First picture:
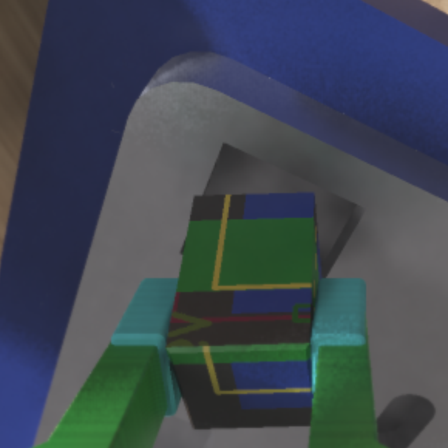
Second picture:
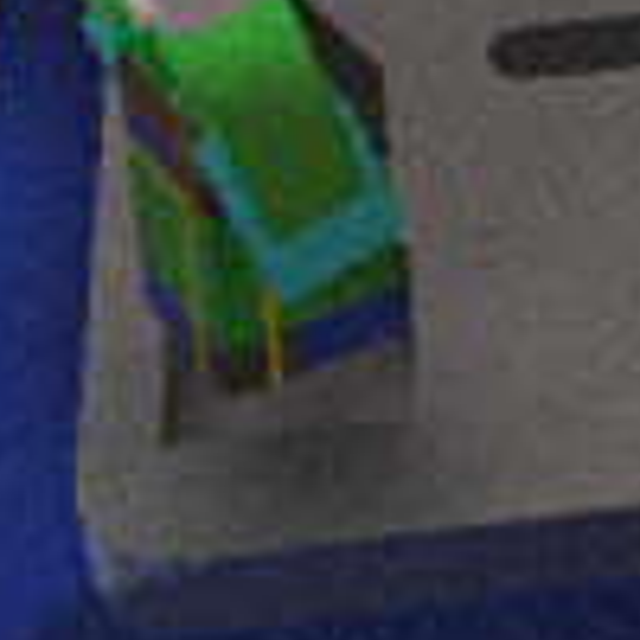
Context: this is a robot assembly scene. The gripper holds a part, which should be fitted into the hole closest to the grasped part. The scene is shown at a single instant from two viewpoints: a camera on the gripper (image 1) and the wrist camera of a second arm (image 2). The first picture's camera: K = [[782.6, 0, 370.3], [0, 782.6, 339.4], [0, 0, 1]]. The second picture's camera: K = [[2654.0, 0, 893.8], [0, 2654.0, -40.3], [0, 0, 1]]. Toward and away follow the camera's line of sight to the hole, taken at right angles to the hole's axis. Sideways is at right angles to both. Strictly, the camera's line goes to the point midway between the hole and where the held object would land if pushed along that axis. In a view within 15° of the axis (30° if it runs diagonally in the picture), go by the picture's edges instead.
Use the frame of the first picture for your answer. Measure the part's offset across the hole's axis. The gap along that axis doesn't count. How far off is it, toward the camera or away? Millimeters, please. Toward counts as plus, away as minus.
+1.3 mm

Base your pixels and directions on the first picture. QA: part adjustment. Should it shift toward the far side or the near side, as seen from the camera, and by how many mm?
Far side, 1.3 mm

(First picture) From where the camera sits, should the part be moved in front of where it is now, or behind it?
behind

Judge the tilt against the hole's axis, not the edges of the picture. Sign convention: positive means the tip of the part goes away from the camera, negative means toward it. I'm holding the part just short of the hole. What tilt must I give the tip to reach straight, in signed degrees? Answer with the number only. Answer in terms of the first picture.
3.4

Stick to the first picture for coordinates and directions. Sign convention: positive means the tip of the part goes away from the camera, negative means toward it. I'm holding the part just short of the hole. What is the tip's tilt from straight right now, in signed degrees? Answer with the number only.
-3.4

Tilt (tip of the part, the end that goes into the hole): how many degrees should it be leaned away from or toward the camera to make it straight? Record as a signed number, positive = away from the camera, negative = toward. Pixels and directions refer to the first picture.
3.4°

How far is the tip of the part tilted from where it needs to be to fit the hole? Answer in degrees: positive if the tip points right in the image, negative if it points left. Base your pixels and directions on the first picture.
-8.9°

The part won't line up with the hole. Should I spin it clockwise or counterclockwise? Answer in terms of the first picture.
Spin it 26.5° clockwise.

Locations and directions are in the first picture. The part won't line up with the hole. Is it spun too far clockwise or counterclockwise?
It's spun 26.5° too far counterclockwise.

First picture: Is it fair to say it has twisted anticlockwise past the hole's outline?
Yes

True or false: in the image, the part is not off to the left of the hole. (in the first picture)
False

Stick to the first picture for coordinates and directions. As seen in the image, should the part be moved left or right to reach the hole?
Right

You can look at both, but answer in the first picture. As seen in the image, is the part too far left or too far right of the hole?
Too far left
